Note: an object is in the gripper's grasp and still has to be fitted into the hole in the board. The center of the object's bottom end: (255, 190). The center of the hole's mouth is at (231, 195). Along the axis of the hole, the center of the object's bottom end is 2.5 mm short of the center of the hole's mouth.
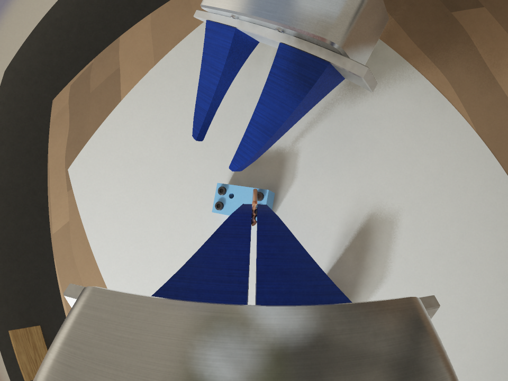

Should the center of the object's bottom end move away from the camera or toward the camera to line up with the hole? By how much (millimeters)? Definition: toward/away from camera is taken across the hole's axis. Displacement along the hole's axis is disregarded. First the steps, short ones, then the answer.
Leading end at (255, 190), hole at (231, 195)
Gap along the axis ≈ 2.5 mm
Pushed straight in, it lands at (256, 191)
Its miss has a component of 22.0 px toward the camera
Scale that way ≈ 1.34 px/mm
Offset = 22.0 / 1.34 = 16.4 mm
Final answer: away, 16.4 mm
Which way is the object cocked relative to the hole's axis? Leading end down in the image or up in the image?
up
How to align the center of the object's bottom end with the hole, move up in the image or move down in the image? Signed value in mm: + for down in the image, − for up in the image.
8.8
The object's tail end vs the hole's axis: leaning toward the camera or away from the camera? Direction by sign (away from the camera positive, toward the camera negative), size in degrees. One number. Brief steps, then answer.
Leading end at (255, 190)
30 mm back along its center line: (254, 208)
If it were straight, that would be at (237, 182)
The difference has a component of 21.4 px toward the camera
At about 1.66 px/mm, that's 21.4 / 1.66 = 12.9 mm
Its tail end leans asin(12.9 / 30) = 25° that way, so its leading end points away from the camera
Final answer: -25
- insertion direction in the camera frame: [0.33, 0.14, 0.93]
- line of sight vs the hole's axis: 26°
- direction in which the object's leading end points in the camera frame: [0.01, -0.33, 0.94]
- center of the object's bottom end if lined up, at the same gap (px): (229, 195)
